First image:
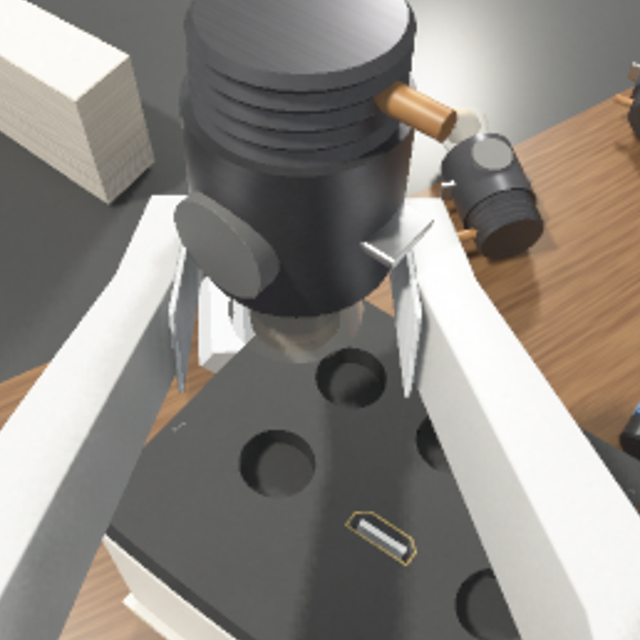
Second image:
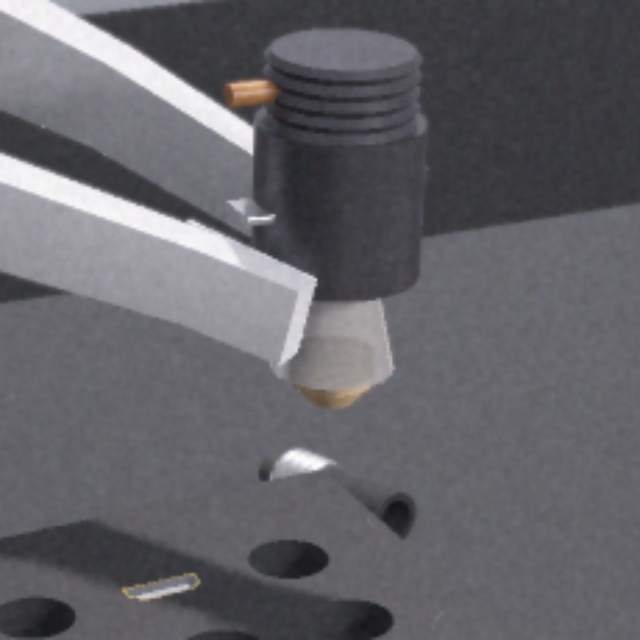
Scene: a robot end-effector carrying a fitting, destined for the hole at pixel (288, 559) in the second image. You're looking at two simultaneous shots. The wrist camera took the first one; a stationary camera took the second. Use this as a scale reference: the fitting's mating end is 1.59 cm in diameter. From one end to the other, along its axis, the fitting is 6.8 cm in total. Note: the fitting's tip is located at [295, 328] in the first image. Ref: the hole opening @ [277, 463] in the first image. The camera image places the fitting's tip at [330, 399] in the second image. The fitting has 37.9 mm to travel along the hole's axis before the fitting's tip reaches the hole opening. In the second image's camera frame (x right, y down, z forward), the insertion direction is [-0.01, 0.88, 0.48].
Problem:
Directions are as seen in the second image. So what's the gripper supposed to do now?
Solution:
Move the fitting 8 mm left and 6 mm farther from the camera. Then push it straight in.
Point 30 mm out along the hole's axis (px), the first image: [280, 396]
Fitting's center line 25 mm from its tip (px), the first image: [296, 238]
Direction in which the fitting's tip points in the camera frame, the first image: [-0.02, 0.72, 0.70]
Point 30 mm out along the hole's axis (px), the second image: [289, 422]
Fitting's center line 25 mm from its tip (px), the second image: [334, 275]
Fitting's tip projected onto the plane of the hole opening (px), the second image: [327, 575]
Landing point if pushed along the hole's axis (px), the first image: [288, 422]

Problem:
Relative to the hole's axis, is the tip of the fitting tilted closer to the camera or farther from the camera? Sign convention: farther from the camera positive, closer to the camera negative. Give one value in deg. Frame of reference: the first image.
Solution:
0

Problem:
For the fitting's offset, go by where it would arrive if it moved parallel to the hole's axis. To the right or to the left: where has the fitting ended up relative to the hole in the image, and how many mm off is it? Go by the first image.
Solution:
To the right, 2 mm

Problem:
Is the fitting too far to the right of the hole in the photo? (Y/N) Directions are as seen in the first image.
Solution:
Y
